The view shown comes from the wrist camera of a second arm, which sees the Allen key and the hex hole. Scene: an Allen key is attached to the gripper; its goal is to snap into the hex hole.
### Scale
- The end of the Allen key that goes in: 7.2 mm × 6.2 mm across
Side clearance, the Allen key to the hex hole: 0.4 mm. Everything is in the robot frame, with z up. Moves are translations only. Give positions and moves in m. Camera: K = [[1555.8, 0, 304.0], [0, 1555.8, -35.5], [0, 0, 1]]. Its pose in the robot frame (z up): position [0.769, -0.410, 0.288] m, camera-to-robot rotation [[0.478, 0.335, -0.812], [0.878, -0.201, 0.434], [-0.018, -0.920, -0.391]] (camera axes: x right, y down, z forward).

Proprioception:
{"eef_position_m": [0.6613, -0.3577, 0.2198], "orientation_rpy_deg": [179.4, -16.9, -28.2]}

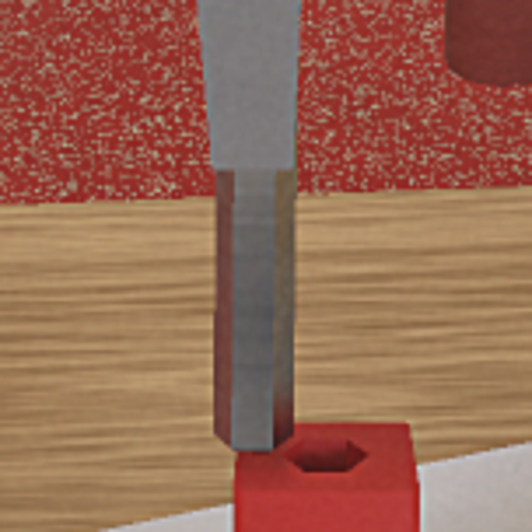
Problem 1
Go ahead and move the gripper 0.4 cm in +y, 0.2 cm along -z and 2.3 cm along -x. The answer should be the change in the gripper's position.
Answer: [-0.0230, 0.0040, -0.0020]
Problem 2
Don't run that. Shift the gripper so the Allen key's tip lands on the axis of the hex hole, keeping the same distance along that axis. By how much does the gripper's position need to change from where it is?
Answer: [0.0029, 0.0059, -0.0002]
